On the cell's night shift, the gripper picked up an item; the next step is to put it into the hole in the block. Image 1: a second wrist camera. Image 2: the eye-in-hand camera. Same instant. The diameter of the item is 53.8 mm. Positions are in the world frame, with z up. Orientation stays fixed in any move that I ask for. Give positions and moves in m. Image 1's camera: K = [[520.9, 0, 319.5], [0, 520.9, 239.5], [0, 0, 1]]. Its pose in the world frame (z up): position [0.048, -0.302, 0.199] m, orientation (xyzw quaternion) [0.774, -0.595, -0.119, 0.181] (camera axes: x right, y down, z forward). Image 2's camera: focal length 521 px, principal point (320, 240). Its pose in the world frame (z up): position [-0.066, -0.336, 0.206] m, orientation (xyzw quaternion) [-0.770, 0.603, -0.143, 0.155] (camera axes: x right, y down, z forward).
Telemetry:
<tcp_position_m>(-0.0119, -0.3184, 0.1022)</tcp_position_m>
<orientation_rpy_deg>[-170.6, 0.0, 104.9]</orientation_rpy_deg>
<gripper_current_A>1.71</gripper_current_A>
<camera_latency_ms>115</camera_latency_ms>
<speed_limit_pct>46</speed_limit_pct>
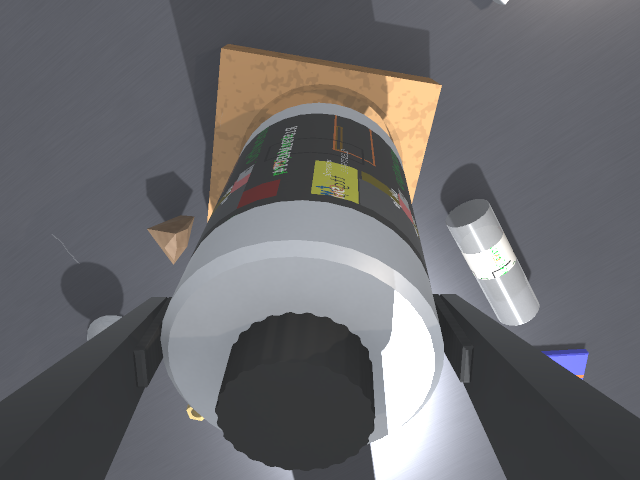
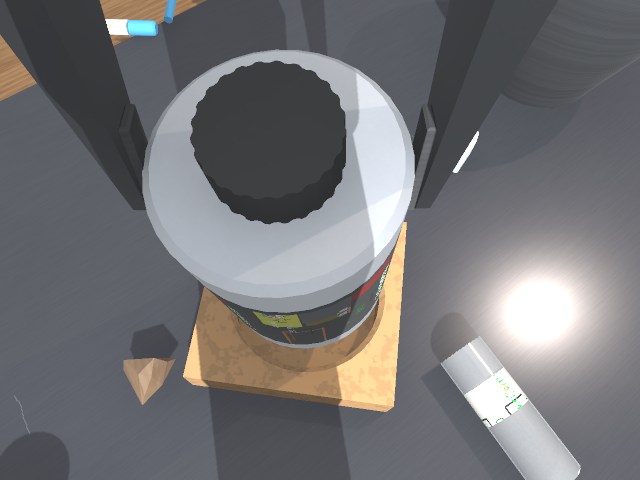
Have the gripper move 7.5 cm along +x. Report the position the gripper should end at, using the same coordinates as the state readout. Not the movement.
(0.0631, -0.3184, 0.1022)
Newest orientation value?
[-170.6, 0.0, 104.9]
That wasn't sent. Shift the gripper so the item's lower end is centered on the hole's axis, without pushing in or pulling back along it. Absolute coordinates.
(-0.0131, -0.3196, 0.1022)
